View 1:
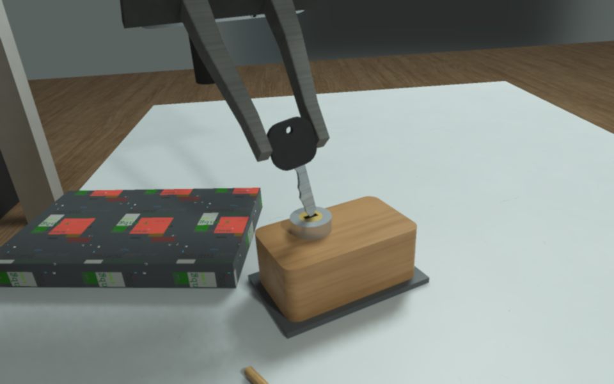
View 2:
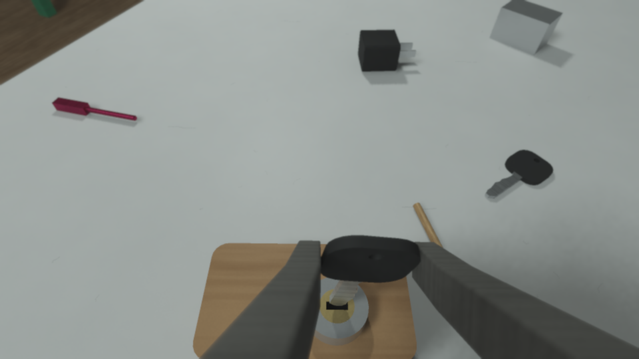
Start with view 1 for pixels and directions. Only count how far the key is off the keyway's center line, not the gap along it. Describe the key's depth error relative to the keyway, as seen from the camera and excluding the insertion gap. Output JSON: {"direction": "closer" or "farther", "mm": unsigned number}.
{"direction": "closer", "mm": 0.9}
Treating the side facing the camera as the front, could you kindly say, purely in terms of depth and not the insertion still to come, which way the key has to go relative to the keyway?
Toward the back
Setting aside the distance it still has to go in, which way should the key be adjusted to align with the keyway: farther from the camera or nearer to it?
Farther
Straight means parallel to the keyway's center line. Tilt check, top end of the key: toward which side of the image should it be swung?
Right
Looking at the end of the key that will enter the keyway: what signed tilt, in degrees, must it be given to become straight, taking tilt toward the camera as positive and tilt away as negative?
-2.3°
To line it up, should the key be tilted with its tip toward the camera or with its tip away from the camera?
Tilt it 2.3° with its tip away from the camera.
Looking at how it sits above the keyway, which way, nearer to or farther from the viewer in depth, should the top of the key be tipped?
Toward the viewer
